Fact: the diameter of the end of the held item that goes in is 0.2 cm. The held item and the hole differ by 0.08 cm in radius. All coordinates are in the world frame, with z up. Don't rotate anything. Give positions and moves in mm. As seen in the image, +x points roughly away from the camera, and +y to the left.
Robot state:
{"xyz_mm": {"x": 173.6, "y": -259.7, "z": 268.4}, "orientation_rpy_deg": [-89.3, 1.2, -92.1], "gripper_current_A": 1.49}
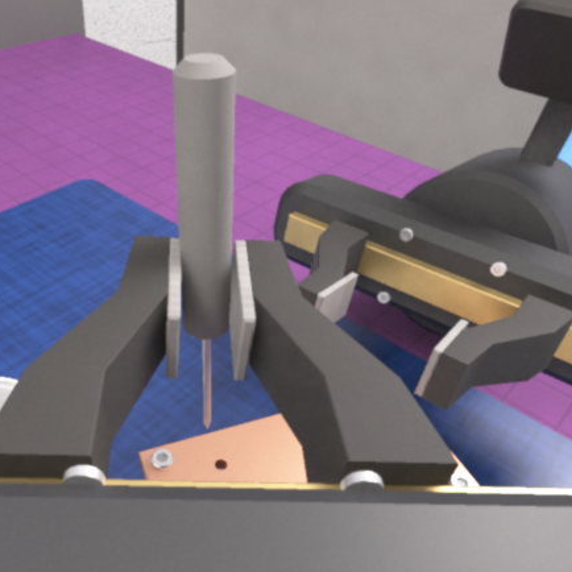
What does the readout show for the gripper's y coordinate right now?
-259.7 mm

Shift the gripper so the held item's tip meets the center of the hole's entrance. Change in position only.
{"x": 1.7, "y": -4.9, "z": -19.2}
